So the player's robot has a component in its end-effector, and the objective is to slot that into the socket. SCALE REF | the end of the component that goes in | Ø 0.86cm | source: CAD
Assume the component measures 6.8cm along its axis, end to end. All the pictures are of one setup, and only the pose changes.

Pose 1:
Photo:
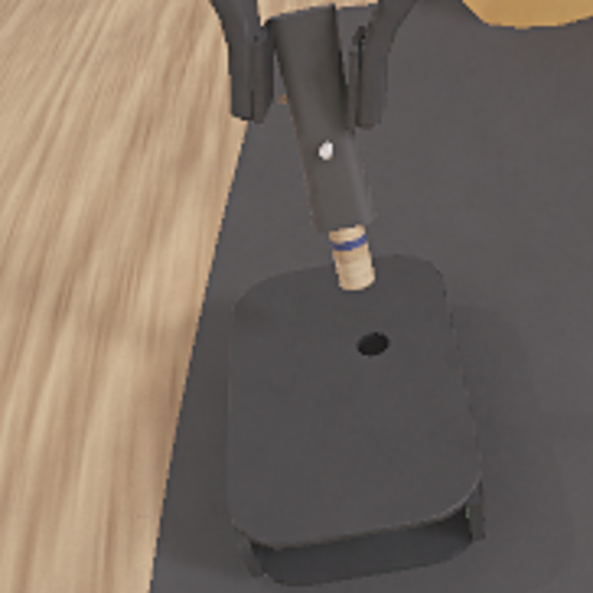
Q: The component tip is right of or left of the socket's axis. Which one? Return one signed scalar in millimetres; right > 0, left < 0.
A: -0.8
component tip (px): (357, 282)
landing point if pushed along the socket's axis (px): (369, 341)

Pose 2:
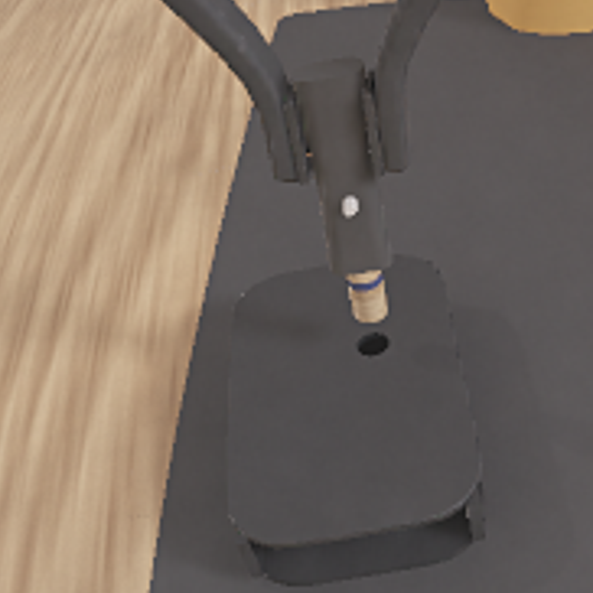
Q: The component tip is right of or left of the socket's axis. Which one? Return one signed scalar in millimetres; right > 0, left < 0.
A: 1.1
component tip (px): (371, 312)
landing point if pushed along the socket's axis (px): (377, 345)

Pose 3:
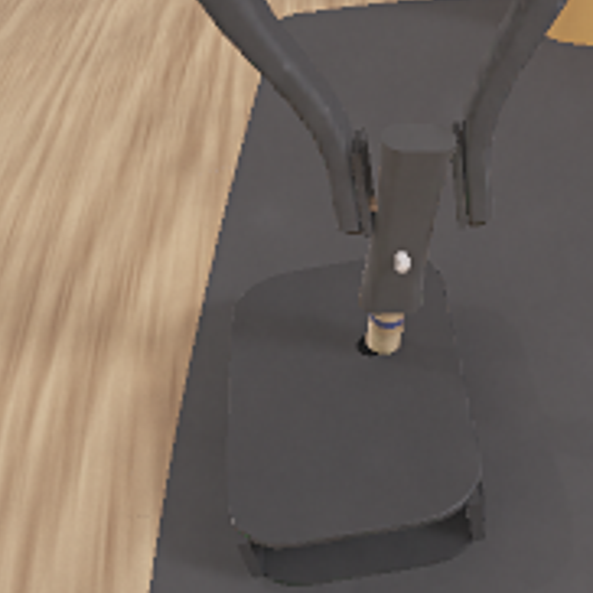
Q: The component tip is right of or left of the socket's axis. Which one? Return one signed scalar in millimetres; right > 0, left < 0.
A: 2.7
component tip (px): (383, 341)
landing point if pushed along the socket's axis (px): (384, 347)
